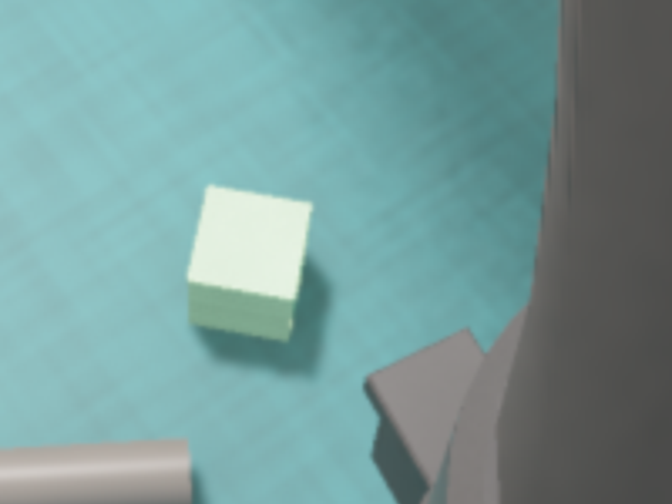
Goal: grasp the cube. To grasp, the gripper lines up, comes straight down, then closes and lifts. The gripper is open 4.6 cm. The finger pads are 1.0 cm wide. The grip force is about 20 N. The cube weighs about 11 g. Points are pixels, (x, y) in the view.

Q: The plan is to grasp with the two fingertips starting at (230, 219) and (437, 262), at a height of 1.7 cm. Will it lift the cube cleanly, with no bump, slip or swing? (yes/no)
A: no
